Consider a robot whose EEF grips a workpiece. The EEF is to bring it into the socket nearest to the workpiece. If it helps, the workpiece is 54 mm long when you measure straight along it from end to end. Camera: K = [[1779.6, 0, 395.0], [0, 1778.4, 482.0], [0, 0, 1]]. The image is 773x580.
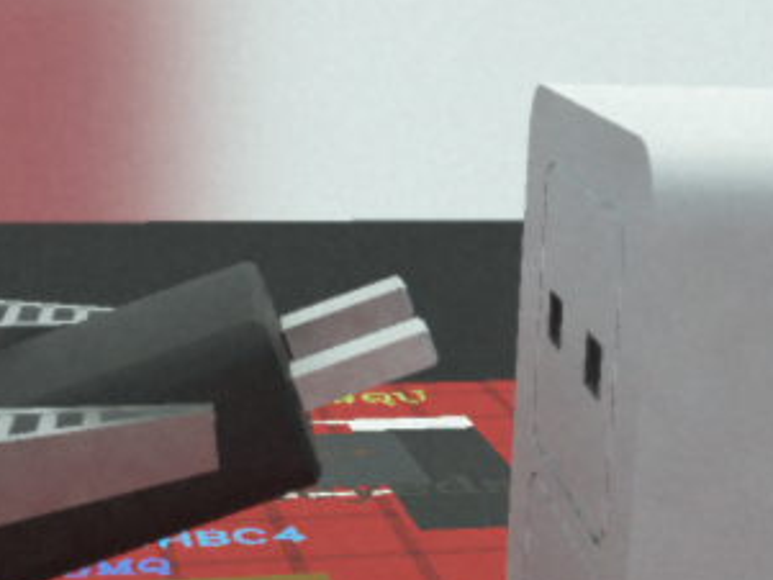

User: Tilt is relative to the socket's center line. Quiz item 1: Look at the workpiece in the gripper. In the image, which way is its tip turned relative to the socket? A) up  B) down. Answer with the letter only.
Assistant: A
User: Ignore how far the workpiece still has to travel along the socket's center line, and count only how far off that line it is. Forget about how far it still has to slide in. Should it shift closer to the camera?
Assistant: Yes
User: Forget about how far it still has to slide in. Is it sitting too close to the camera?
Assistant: No
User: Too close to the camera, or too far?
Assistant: Too far.
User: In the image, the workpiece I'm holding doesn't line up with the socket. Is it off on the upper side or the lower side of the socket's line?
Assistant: upper
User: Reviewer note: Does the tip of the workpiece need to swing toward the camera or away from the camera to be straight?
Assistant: The tip needs to swing 4.3° away from the camera.
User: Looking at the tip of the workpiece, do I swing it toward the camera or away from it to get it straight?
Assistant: Away
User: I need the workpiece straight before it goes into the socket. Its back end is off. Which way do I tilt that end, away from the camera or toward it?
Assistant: Toward the camera.
